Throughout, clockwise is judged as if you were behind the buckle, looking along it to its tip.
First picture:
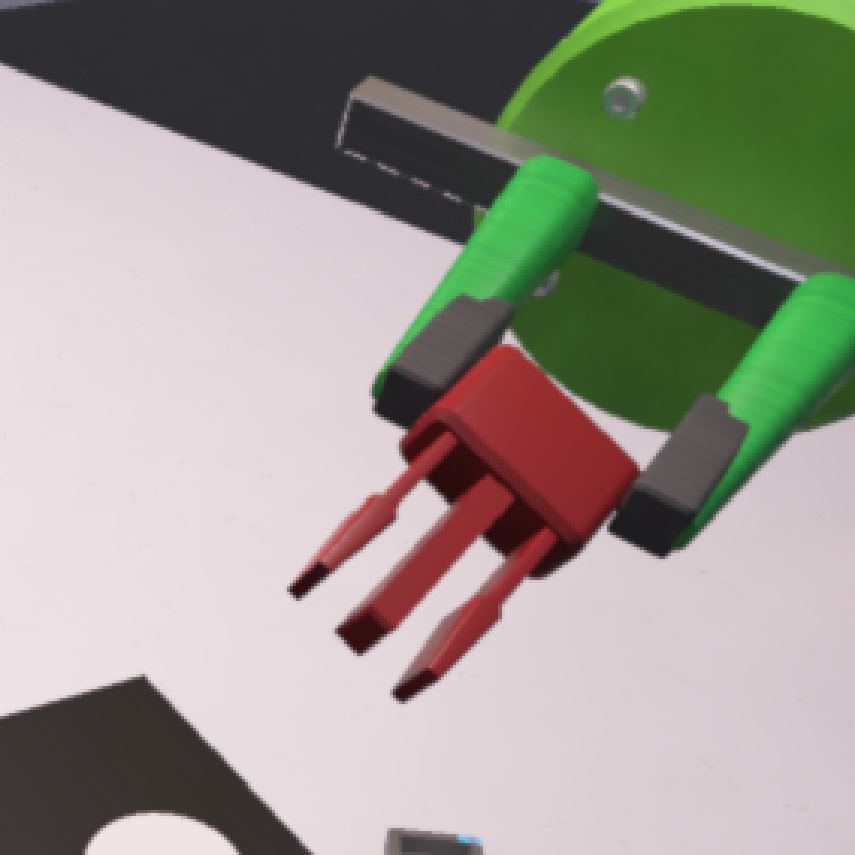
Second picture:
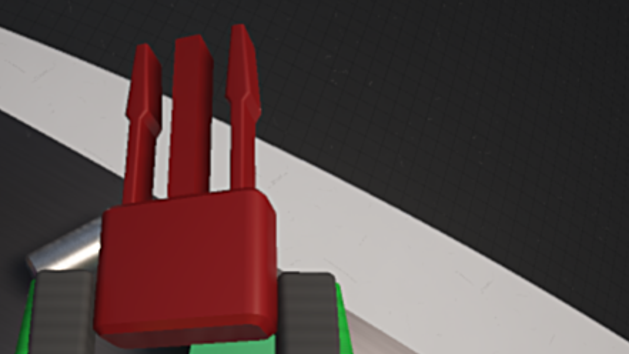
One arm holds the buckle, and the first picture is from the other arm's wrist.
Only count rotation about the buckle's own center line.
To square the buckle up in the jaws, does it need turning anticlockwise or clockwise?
Clockwise
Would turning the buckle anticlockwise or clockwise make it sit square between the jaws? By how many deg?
20° clockwise
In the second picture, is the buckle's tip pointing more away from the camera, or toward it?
Away
